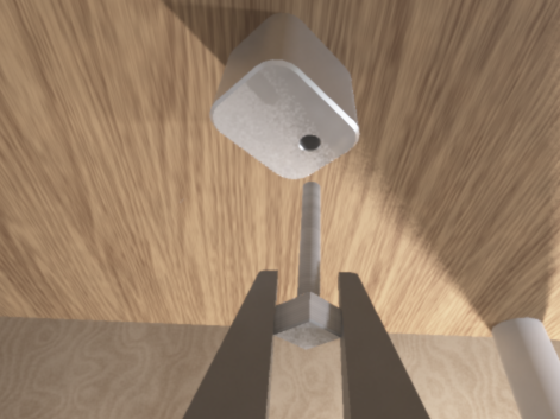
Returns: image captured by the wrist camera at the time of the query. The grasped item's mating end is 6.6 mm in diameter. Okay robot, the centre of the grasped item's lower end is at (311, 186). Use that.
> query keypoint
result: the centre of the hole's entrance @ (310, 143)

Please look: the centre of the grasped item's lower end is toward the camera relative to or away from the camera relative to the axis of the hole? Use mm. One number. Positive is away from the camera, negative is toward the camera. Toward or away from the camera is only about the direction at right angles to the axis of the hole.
2.6
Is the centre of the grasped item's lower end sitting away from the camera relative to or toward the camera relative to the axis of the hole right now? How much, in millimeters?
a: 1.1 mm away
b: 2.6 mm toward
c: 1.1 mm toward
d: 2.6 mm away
d
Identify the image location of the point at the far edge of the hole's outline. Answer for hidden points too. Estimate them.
(310, 151)
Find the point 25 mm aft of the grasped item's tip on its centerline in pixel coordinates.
(309, 244)
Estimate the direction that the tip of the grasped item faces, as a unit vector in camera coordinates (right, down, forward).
[0.02, -0.65, 0.76]
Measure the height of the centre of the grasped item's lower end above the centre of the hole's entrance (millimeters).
21.7
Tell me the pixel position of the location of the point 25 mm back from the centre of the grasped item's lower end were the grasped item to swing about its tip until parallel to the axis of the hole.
(311, 244)
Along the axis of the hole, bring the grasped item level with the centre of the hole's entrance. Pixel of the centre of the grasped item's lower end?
(311, 148)
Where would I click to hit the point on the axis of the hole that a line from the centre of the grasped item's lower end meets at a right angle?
(309, 181)
